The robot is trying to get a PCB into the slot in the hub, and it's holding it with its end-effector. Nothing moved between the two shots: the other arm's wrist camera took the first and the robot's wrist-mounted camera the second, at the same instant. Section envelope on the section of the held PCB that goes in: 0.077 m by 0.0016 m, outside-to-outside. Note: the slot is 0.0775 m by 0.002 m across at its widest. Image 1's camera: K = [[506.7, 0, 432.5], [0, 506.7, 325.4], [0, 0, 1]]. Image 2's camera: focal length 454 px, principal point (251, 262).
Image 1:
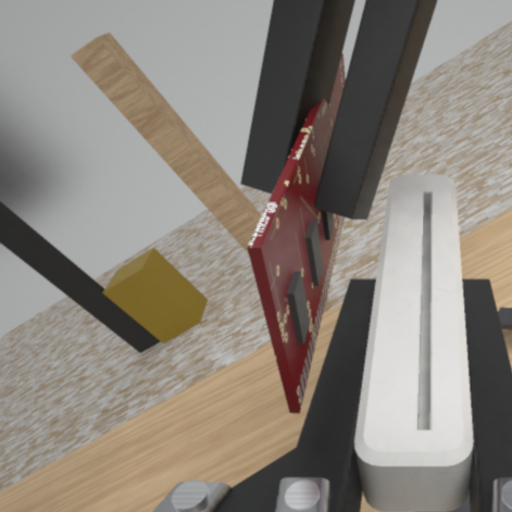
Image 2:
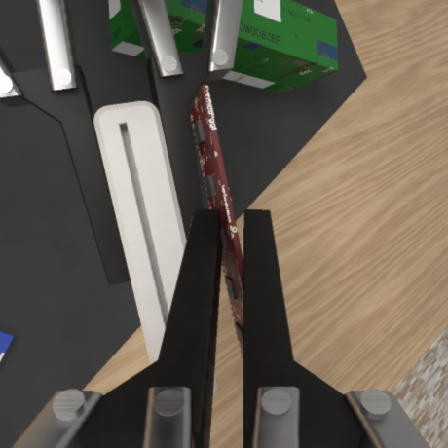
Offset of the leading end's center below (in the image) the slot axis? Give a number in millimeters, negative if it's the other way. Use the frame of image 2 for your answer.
-3.5

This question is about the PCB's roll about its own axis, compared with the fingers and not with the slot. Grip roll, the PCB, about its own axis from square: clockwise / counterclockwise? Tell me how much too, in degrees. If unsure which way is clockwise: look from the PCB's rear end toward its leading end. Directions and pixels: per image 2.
counterclockwise, 12°

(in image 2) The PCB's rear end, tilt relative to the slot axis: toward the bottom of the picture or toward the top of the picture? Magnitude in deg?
0°

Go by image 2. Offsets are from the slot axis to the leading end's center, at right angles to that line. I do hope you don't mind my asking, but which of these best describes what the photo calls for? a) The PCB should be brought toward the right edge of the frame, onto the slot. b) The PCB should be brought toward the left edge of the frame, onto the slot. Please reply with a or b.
b

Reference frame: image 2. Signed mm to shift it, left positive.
20.0 mm

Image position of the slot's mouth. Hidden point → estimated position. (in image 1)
(426, 279)

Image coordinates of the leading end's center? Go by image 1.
(330, 266)

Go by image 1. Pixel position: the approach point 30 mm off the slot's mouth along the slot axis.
(424, 142)

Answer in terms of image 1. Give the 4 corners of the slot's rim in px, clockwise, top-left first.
(423, 193), (431, 193), (430, 422), (417, 422)

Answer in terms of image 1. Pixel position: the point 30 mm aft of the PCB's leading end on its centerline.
(311, 124)

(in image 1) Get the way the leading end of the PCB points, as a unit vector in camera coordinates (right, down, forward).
[-0.03, 0.73, 0.68]

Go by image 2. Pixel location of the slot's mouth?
(152, 254)

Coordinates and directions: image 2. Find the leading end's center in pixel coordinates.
(219, 242)

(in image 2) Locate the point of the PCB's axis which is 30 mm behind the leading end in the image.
(237, 250)

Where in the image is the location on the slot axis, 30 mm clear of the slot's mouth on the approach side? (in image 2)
(156, 265)

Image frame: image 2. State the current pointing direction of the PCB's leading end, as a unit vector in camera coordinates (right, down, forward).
[-0.21, -0.11, 0.97]

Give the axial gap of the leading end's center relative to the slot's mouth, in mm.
3.0 mm

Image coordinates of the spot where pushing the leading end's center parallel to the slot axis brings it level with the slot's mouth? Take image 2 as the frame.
(217, 241)

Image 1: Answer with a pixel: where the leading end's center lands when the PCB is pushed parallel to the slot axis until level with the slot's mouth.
(331, 278)

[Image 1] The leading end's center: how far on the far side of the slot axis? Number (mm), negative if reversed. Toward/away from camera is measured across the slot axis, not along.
3.1

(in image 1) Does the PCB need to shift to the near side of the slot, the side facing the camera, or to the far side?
near
